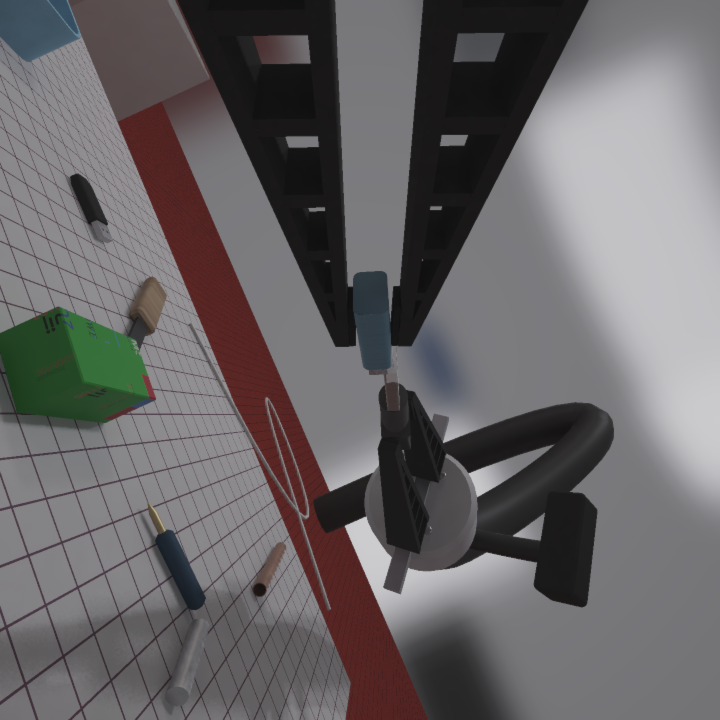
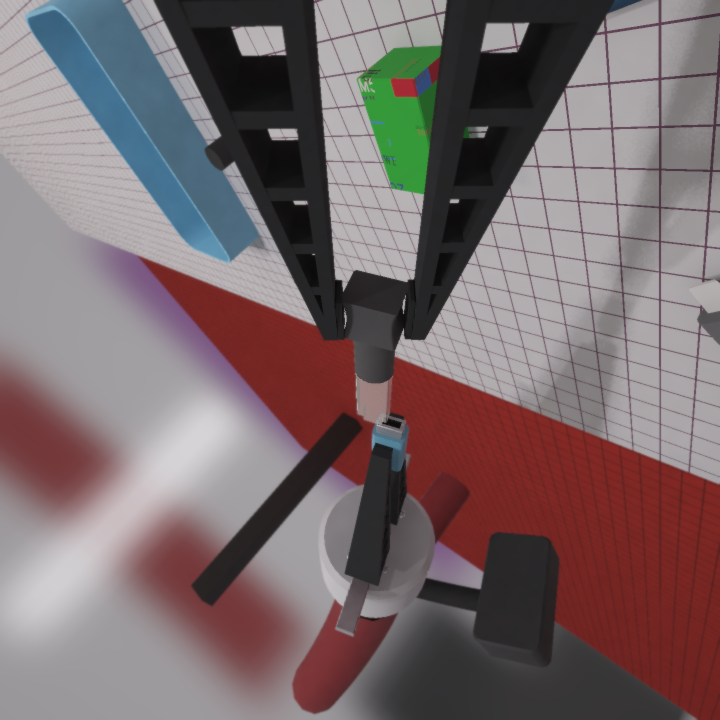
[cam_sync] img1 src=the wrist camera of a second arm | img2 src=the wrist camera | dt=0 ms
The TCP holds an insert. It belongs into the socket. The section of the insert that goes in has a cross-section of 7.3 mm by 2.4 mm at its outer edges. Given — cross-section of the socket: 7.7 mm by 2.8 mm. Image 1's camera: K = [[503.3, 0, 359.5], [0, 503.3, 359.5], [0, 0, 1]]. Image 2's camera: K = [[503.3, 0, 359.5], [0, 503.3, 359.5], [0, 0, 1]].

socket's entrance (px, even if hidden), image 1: (378, 360)
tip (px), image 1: (389, 349)
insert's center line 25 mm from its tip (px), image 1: (392, 384)
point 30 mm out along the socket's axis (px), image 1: (383, 401)
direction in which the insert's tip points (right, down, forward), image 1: [-0.10, -0.50, -0.86]
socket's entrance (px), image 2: (391, 422)
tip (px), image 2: (373, 419)
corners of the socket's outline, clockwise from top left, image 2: (383, 416), (401, 422), (399, 428), (380, 422)
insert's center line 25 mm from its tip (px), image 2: (373, 385)
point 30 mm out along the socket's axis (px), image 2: (394, 381)
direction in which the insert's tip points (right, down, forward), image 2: [0.02, 0.58, 0.82]
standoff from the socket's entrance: 4.4 mm
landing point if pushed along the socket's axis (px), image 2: (373, 425)
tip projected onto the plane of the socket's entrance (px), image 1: (388, 342)
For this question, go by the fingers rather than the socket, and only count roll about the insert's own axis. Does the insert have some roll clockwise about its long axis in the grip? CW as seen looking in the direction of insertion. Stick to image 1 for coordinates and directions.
yes
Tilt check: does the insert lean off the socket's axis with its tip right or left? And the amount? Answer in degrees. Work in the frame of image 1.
0.3° left
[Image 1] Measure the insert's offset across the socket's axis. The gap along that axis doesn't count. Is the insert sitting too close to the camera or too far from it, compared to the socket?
Too far
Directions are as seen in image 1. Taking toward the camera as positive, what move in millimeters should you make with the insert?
6.1 mm
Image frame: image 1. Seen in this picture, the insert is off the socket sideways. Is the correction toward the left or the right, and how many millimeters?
Toward the left, 3.7 mm
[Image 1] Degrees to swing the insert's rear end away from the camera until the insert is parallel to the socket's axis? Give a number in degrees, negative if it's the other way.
-0.2
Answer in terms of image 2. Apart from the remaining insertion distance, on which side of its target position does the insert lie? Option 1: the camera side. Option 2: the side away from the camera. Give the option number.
1
